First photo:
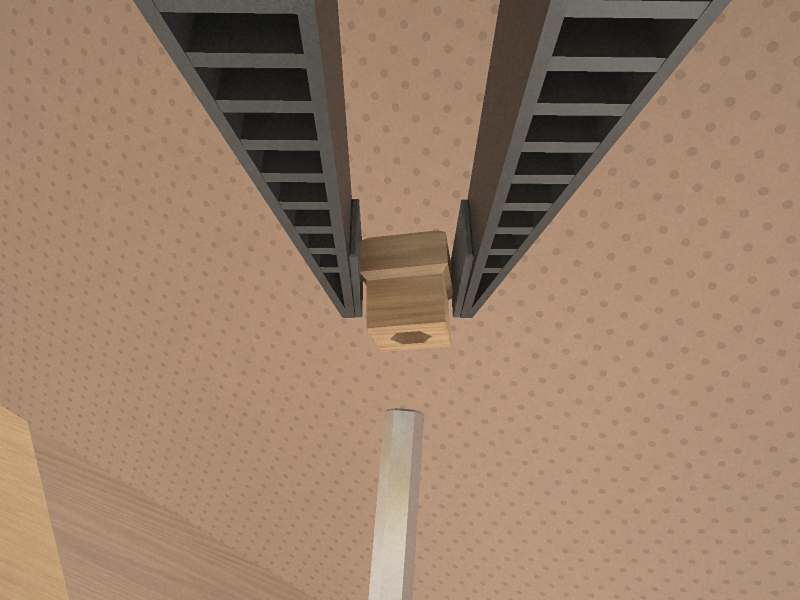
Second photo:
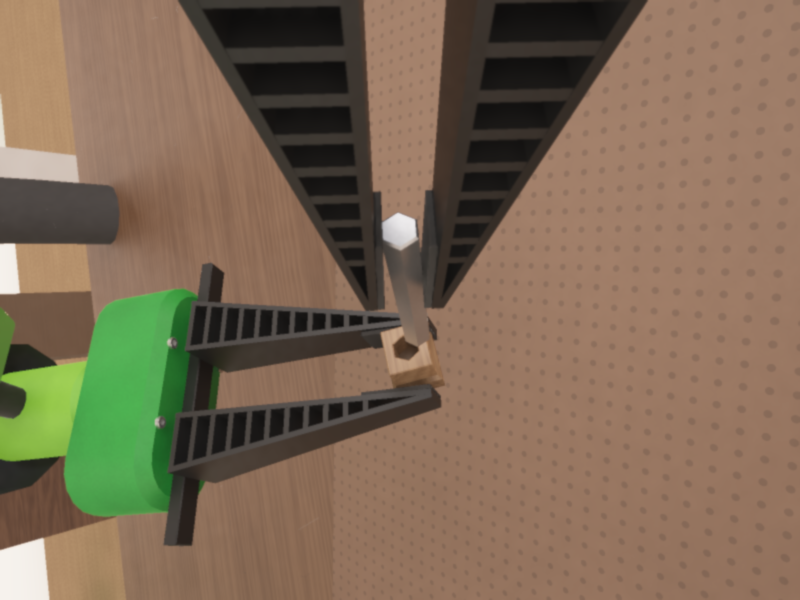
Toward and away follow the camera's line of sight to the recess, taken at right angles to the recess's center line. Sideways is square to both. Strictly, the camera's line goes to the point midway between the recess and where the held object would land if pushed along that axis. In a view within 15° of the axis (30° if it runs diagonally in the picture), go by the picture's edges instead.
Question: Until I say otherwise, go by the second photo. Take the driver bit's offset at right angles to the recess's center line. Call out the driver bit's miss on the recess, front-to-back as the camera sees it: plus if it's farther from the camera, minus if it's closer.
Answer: -4.2 mm
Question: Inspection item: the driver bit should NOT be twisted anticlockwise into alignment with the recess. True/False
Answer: False
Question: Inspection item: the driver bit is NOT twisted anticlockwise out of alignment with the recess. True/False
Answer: True
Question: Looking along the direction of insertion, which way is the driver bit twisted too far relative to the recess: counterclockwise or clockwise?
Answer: clockwise
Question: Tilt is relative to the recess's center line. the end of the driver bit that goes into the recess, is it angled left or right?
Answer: left
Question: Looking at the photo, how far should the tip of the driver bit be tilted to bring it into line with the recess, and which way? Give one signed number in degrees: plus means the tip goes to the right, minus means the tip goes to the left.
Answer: 4°
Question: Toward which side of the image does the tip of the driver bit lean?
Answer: Left
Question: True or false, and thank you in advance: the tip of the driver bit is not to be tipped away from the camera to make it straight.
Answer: True
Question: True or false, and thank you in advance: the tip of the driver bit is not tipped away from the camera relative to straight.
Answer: False
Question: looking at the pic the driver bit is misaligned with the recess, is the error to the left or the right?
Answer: to the right
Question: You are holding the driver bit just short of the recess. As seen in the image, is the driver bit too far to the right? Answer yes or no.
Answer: Yes
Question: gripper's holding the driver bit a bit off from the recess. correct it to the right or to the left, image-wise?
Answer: to the left
